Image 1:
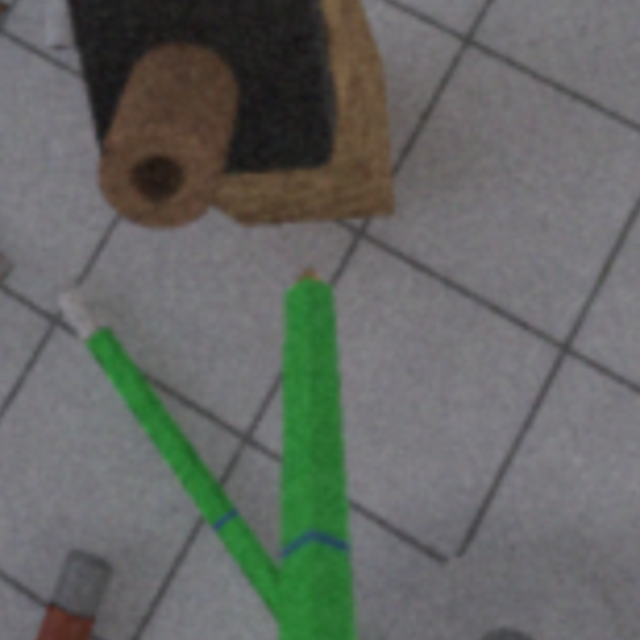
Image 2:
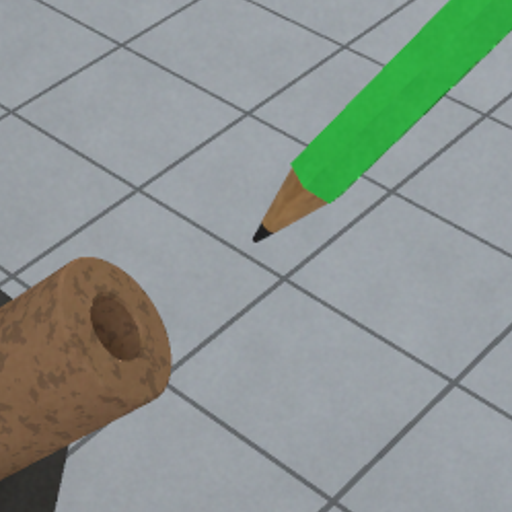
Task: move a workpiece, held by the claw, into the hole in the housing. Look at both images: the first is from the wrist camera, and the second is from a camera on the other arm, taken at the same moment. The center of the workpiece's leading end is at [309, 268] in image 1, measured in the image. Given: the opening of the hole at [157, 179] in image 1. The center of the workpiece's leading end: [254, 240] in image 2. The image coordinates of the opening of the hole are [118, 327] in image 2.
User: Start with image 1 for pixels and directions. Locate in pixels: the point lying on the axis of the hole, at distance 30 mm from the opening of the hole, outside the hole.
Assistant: [119, 306]
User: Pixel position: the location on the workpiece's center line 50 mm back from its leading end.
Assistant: [313, 454]
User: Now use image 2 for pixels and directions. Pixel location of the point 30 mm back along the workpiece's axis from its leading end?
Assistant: [432, 63]
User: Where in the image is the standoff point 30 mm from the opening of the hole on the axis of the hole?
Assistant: [341, 196]
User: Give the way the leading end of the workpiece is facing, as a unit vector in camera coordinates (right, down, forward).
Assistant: [-0.49, 0.59, 0.64]
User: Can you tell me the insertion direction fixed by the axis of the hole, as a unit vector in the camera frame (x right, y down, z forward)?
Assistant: [-0.64, 0.42, 0.65]
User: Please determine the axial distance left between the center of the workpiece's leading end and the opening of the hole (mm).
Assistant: 6.9 mm
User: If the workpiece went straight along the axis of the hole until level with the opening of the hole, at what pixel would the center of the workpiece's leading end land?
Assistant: [211, 265]
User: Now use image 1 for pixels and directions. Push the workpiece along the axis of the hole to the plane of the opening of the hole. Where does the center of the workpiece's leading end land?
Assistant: [312, 240]
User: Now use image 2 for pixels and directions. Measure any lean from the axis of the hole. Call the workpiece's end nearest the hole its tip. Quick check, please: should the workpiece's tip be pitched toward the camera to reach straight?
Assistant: Yes
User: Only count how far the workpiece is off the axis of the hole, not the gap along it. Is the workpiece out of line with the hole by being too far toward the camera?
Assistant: No
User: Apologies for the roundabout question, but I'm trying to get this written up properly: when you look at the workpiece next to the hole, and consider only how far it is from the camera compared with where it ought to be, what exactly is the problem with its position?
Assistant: It's too far from the camera
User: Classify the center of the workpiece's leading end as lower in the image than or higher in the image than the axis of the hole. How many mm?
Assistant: higher, 0.6 mm
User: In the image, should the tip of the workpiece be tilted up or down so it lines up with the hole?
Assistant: up
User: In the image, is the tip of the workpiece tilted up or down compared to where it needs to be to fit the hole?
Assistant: down
